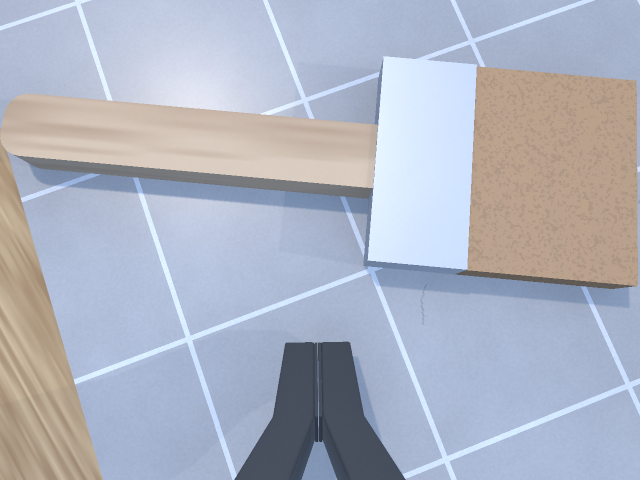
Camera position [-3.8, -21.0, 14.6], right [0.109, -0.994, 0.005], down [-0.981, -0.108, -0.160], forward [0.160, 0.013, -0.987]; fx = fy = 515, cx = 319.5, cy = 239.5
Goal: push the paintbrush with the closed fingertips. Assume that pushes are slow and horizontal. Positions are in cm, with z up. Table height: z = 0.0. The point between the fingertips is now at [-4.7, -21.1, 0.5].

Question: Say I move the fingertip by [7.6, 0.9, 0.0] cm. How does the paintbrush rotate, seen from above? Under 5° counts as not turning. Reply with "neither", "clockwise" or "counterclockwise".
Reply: clockwise

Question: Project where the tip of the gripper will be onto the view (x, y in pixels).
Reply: [317, 87]

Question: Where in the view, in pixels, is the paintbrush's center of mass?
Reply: [390, 164]

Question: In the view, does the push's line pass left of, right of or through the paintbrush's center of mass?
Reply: Left of it

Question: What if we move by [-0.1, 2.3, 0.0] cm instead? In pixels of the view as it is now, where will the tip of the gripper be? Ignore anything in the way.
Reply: [231, 350]
